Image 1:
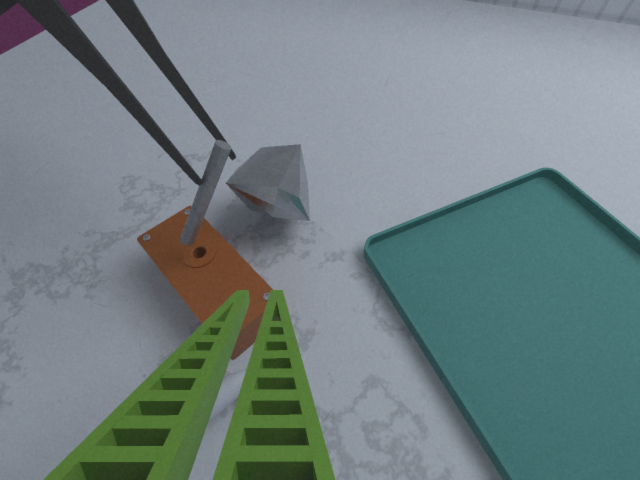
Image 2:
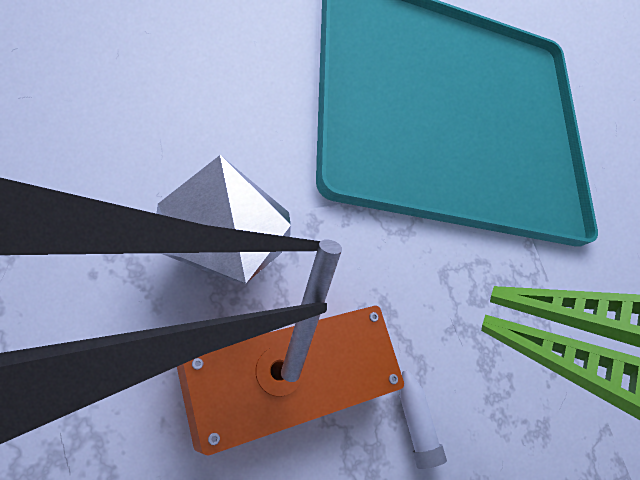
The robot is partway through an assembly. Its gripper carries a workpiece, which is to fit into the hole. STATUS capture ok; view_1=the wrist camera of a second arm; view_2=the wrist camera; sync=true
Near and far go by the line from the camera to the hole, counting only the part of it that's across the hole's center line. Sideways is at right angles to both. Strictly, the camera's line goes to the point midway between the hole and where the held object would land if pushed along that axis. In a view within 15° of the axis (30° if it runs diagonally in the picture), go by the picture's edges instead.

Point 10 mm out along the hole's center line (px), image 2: (286, 368)
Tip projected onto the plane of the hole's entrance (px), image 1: (194, 254)

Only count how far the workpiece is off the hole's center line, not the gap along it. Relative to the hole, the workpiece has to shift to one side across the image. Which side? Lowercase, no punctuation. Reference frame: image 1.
right

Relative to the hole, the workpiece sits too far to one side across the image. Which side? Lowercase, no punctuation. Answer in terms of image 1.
left
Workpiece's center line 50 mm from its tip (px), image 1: (213, 172)
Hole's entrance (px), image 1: (198, 252)
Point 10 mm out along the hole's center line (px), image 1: (193, 243)
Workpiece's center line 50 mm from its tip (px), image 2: (319, 282)
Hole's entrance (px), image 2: (280, 370)
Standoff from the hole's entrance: 14.7 mm
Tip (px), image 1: (186, 241)
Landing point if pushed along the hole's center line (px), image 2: (280, 377)
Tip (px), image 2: (290, 374)
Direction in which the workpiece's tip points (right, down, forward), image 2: [-0.24, 0.81, 0.54]

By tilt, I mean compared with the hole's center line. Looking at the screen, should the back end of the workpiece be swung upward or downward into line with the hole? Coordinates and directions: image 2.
downward

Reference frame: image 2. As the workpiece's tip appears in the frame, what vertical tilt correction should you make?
Tip tilted up

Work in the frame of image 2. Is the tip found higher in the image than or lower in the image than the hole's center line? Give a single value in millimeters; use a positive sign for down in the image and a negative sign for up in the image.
2.6
